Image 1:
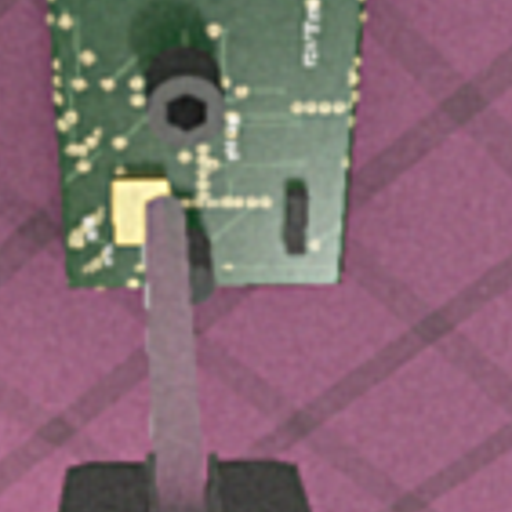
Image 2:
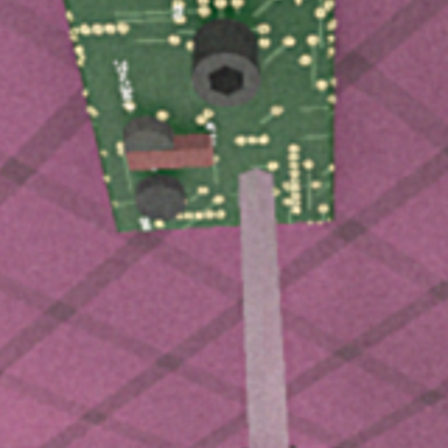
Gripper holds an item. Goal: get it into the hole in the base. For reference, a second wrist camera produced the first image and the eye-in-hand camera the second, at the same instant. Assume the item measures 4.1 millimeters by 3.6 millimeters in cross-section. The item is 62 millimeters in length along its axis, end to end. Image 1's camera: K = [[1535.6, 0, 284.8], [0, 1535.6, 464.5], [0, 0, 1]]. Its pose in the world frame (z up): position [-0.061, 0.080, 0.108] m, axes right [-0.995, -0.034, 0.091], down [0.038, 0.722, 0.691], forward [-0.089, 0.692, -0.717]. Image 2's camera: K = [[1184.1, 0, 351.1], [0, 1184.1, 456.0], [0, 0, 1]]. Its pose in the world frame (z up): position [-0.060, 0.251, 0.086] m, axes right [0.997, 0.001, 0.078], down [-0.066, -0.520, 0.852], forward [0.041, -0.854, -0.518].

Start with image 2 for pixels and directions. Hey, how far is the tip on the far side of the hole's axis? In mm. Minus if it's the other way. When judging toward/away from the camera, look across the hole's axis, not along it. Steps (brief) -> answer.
Image 2: tip at x=255, y=180, hole at x=226, y=80
Image 1: tip at x=162, y=210, hole at x=186, y=112
Let g be the gap along the axis, d the offset away from image 2's camera, and s the offset to the right in image 2
s ≈ 2.8 mm
In image 2 it looks 10.1 mm out along the axis: 0.65 g + 0.76 d - 0.01 s = 10.1
In image 1 it looks 8.2 mm out along the axis: 0.52 g - 0.85 d - 0.1 s = 8.2
Solving: g = 15.9 mm, d = -0.3 mm
Answer: -0.3

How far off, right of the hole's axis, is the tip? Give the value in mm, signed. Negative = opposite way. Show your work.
Tip at x=255, y=180, hole at x=226, y=80
Gap along the axis ≈ 15.9 mm
Pushed straight in, it lands at x=250, y=78
Its miss has a component of 24.6 px right
Scale that way ≈ 8.83 px/mm
Offset = 24.6 / 8.83 = 2.8 mm
Answer: 2.8

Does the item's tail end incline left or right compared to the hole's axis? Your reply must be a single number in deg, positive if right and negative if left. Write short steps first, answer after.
Tip at x=255, y=180
30 mm back along its center line: x=267, y=414
If it were straight, that would be at x=267, y=414
The difference has a component of 0.0 px left
At about 10.72 px/mm, that's 0.0 / 10.72 = 0.0 mm
Its tail end leans asin(0.0 / 30) = 0° that way
Answer: 0

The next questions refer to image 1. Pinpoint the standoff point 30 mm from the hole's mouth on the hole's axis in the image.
x=202, y=307

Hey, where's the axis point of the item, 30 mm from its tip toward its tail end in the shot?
x=176, y=442

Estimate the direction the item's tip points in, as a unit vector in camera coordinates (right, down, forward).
[-0.09, -0.69, 0.72]

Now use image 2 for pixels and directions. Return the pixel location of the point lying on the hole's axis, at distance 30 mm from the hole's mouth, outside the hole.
x=233, y=285

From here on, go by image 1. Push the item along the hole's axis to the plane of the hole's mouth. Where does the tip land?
x=157, y=114
